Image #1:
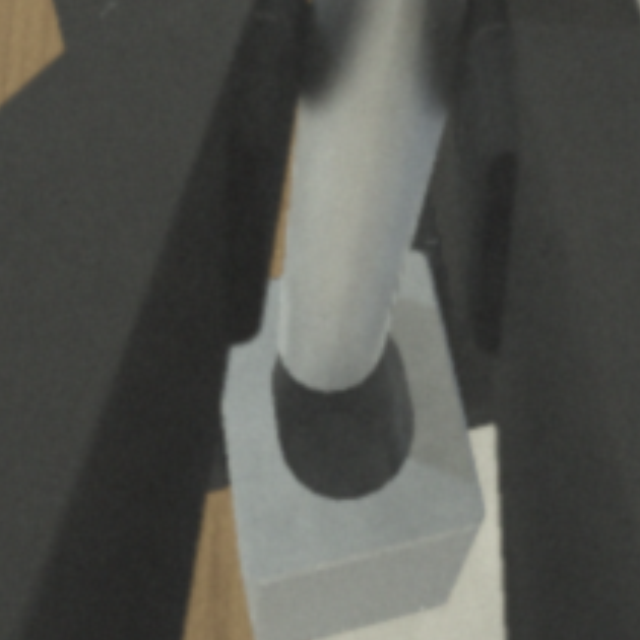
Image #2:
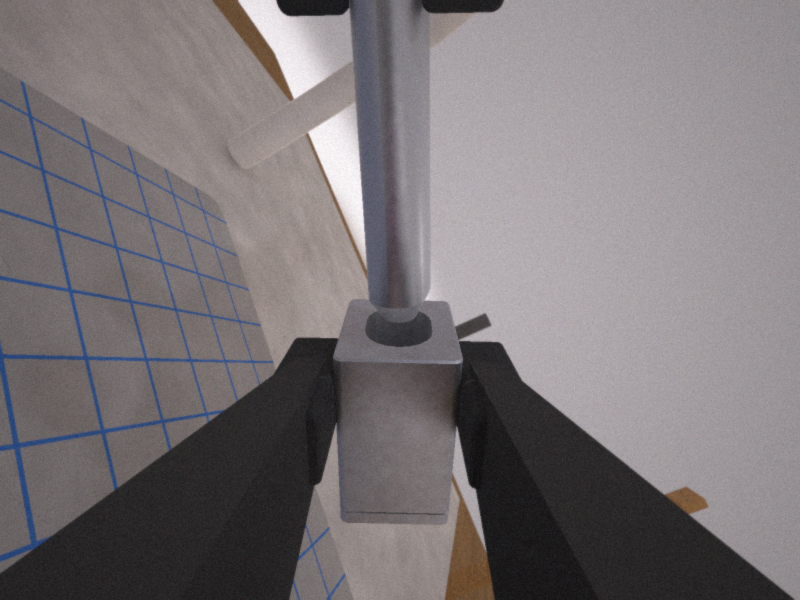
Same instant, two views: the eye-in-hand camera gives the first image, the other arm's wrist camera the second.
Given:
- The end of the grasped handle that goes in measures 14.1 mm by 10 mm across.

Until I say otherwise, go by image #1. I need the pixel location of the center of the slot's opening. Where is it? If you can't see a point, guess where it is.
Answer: (342, 401)
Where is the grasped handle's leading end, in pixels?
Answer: (330, 327)
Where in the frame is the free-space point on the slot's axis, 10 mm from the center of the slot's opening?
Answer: (344, 368)
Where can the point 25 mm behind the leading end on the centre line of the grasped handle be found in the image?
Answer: (349, 217)
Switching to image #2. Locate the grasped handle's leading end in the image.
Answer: (401, 312)
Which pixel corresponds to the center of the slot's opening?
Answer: (398, 325)
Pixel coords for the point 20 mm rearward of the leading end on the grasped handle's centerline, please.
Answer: (397, 202)
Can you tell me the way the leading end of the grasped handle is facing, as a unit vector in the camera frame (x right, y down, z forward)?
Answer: [0.03, 0.92, 0.40]
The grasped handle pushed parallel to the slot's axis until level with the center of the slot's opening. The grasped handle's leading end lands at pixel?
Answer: (400, 338)
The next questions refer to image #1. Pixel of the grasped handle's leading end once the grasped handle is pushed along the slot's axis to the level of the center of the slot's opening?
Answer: (329, 346)
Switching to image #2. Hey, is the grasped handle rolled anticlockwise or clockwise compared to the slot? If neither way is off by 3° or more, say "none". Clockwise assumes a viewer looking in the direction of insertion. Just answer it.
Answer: clockwise
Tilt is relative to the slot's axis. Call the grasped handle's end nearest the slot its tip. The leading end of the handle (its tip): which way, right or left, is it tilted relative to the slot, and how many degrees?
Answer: Right, 3°
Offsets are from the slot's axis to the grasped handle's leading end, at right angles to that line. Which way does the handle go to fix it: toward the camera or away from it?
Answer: Away from the camera, 5.4 mm.
